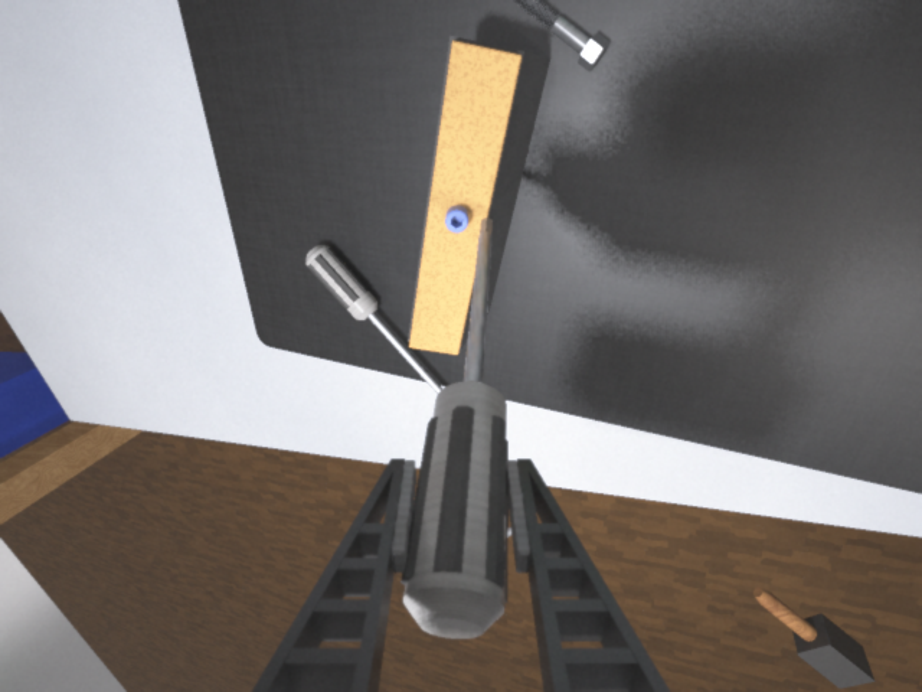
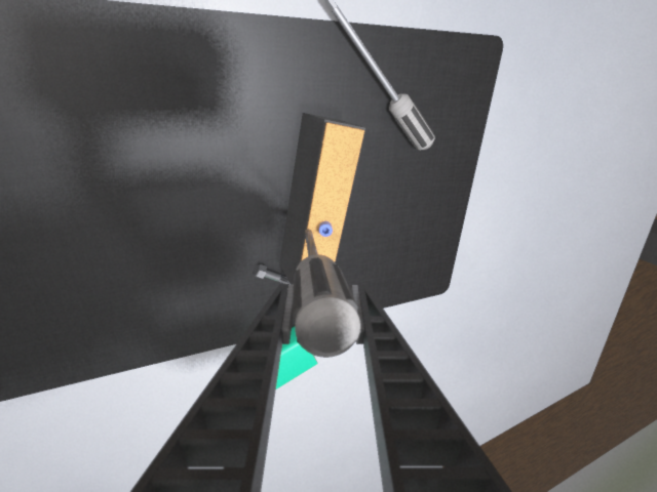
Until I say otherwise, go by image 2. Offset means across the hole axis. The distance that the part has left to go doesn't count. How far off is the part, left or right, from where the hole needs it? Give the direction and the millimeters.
10.2 mm left
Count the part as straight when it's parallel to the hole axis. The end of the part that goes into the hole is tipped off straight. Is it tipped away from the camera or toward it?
away
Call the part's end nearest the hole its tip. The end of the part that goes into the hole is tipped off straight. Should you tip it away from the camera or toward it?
toward
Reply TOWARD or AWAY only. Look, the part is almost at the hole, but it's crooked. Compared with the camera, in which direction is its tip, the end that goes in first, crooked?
AWAY
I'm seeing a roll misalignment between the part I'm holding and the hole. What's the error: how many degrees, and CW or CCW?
10° CCW
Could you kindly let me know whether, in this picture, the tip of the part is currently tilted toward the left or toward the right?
The tip is tilted toward the left.
